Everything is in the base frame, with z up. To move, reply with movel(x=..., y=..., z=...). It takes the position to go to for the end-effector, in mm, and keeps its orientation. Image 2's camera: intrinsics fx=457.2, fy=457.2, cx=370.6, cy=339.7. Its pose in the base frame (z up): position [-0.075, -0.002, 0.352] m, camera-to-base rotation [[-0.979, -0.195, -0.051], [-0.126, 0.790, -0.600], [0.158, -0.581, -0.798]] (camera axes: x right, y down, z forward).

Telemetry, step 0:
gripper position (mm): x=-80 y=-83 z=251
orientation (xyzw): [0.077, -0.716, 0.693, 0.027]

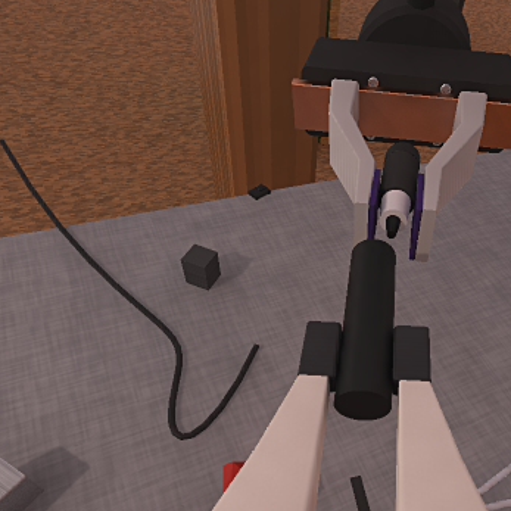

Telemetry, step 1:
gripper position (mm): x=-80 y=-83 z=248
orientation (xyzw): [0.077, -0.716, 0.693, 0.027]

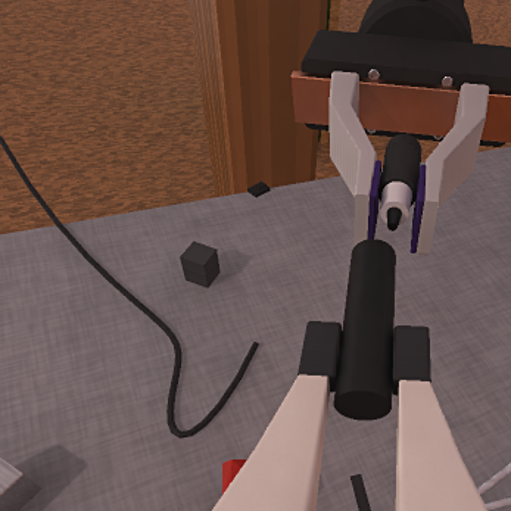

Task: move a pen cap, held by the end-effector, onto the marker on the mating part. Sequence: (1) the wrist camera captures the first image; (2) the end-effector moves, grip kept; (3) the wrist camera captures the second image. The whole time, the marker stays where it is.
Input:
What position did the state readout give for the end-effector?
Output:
x=-80 y=-83 z=248
